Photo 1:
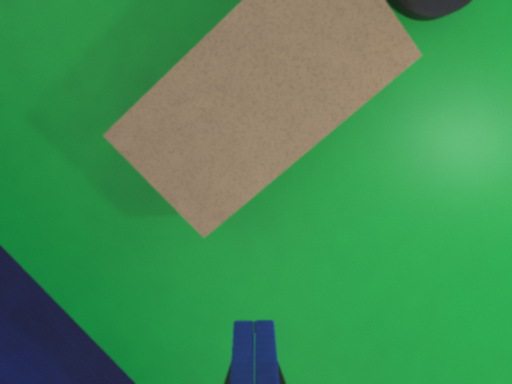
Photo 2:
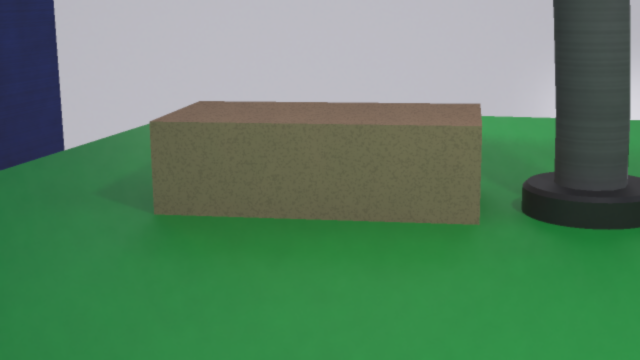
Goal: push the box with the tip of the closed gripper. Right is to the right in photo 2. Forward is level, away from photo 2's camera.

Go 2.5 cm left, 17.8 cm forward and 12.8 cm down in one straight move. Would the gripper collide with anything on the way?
No
